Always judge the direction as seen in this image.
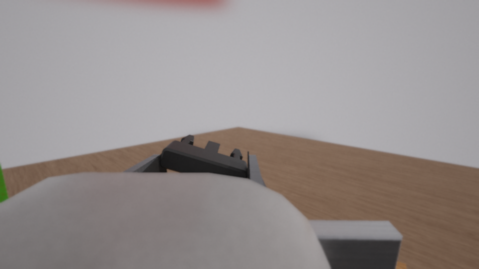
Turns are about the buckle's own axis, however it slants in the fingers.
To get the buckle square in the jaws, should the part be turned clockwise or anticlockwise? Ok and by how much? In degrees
Anticlockwise, 17.6 degrees
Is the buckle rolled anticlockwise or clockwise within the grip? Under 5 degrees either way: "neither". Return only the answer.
Clockwise
